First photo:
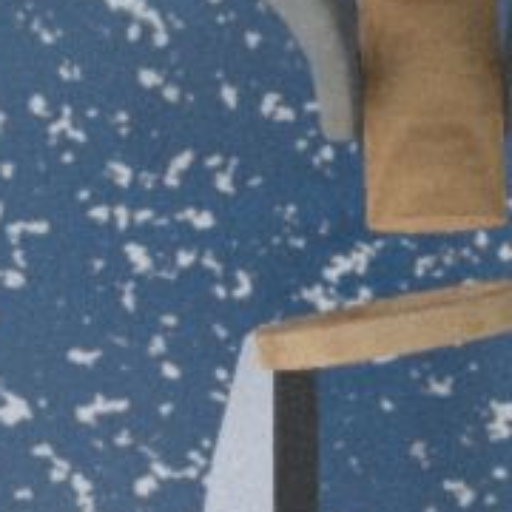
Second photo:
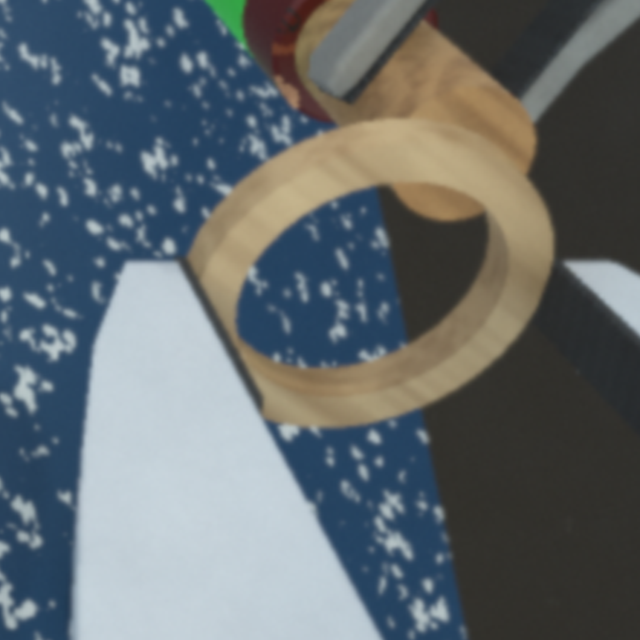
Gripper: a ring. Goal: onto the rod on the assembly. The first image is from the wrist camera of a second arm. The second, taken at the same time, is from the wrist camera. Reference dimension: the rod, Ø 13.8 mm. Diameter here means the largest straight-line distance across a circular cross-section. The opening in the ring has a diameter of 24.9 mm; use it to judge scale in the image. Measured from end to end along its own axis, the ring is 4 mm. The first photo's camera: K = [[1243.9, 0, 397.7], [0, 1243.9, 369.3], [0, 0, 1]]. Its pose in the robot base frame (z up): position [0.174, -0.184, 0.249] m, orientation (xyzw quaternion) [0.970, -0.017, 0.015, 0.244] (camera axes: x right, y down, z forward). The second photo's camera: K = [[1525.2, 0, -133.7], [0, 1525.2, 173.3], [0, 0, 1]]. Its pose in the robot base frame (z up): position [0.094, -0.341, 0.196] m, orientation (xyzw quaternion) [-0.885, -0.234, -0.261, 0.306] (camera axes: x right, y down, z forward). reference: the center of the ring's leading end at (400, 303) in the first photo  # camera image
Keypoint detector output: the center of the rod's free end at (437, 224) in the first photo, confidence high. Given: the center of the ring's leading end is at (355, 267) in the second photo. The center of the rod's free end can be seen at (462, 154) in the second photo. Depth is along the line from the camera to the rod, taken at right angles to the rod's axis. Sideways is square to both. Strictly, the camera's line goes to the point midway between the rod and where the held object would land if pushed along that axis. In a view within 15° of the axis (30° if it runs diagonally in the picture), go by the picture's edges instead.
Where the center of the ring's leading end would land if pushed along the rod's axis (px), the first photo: (397, 239)
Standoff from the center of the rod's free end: 7.0 mm
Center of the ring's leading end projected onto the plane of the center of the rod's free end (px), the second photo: (329, 232)

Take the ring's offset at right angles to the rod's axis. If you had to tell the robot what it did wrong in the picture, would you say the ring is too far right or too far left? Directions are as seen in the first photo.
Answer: I'd say it's too far left.

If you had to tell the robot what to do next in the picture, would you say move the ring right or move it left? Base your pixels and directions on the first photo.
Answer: I'd say move it right.

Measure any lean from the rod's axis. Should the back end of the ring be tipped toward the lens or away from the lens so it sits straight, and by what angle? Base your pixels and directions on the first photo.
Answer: Toward the lens, 6.1°

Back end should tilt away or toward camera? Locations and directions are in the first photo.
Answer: toward

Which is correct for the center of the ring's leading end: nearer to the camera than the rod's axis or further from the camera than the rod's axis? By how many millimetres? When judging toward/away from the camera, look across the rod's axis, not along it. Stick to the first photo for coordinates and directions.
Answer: 13.4 mm further
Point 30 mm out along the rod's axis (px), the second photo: (624, 316)

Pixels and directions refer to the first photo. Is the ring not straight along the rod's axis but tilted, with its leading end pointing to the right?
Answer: No

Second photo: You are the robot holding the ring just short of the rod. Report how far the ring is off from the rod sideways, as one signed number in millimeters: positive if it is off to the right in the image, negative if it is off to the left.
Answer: -13.9 mm

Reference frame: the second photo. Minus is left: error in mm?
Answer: -13.9 mm
